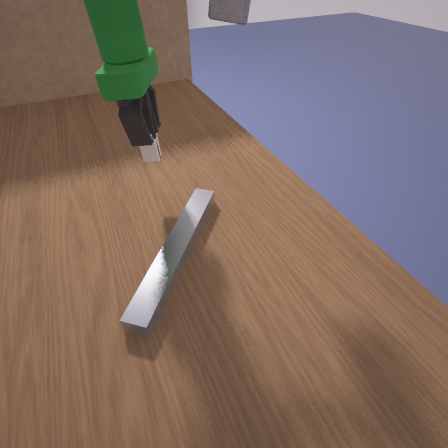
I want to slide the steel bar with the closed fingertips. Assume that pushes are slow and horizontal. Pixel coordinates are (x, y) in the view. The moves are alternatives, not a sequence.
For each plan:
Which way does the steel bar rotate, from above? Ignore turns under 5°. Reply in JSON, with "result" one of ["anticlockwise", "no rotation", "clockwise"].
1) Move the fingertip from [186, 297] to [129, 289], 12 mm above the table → {"result": "clockwise"}
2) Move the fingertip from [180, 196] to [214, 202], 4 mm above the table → {"result": "clockwise"}
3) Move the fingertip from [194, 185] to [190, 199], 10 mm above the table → {"result": "no rotation"}
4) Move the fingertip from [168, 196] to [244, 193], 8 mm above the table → {"result": "clockwise"}
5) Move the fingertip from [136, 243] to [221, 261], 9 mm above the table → {"result": "anticlockwise"}
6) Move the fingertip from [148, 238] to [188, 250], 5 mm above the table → {"result": "clockwise"}
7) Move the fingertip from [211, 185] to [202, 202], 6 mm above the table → {"result": "no rotation"}
